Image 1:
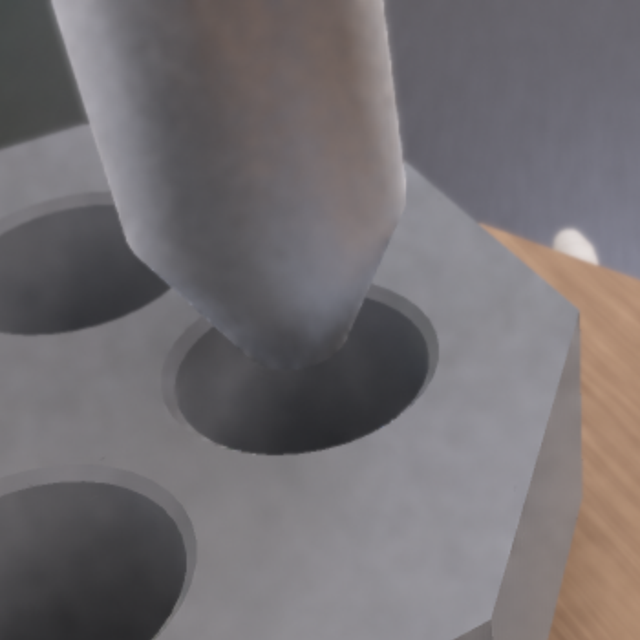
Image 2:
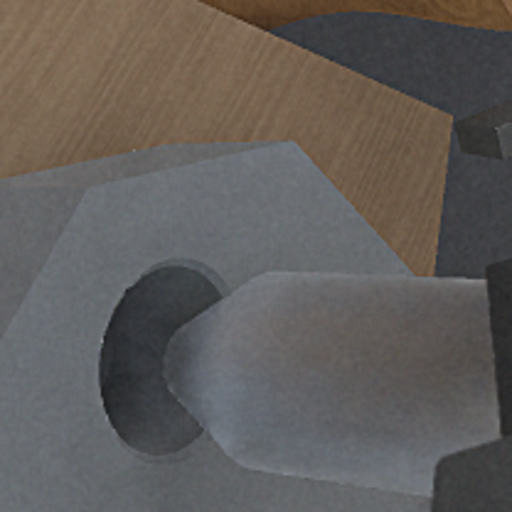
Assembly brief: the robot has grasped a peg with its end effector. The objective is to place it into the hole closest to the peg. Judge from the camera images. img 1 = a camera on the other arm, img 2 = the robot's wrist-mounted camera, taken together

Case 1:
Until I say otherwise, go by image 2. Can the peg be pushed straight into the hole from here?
Yes. It's lined up and straight, so slide it straight in.
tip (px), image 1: (295, 336)
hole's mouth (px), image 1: (301, 359)
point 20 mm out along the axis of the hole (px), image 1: (267, 204)
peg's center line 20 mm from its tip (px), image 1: (260, 175)
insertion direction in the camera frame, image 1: [0.03, 0.73, 0.69]
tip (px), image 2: (190, 361)
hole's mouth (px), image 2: (175, 359)
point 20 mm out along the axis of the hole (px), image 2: (273, 368)
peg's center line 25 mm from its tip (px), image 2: (316, 373)
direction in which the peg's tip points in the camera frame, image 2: [-0.81, 0.10, 0.58]
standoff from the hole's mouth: 3.3 mm
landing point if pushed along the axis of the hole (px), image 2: (175, 359)
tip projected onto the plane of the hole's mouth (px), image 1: (300, 359)
